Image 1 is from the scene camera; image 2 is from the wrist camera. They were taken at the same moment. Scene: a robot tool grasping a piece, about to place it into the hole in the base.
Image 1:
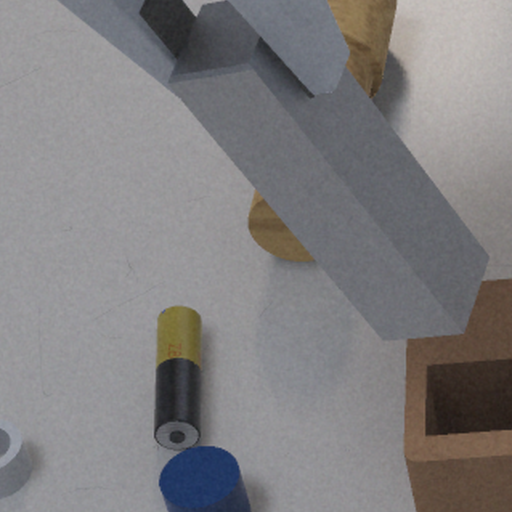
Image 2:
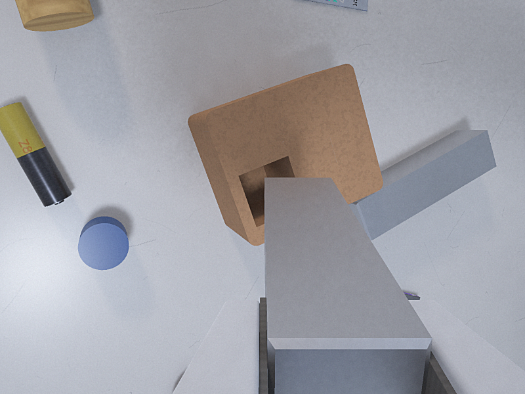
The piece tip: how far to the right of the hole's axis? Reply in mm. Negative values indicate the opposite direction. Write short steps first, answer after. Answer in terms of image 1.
Leading end at (438, 301), hole at (473, 396)
Gap along the axis ≈ 39.7 mm
Pushed straight in, it lands at (456, 397)
Its miss has a component of 17.3 px to the left
Scale that way ≈ 3.47 px/mm
Offset = 17.3 / 3.47 = 5.0 mm
So: -5.0
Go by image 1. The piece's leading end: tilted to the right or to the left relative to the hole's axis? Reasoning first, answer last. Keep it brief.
Leading end at (438, 301)
50 mm back along its center line: (346, 185)
If it were straight, that would be at (414, 167)
The difference has a component of 70.5 px to the left
At about 3.84 px/mm, that's 70.5 / 3.84 = 18.4 mm
Its rear end leans asin(18.4 / 50) = 22° that way, so its leading end points to the right
So: right
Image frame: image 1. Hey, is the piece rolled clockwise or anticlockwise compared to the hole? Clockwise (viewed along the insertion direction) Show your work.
Across its leading end, its midline runs from (426, 336) to (450, 267)
Matched to the hole, that would run from (438, 333) to (438, 270)
So it's rolled about 18° clockwise
So: clockwise
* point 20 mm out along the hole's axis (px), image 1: (465, 349)
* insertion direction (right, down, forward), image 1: [0.07, 0.66, 0.75]
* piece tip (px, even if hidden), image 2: (296, 208)
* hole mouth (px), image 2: (272, 191)
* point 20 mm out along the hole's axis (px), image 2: (288, 197)
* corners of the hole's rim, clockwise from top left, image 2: (238, 175), (288, 155), (304, 206), (256, 227)
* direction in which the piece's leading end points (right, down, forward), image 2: [0.00, -0.29, 0.96]
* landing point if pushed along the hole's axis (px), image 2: (263, 195)
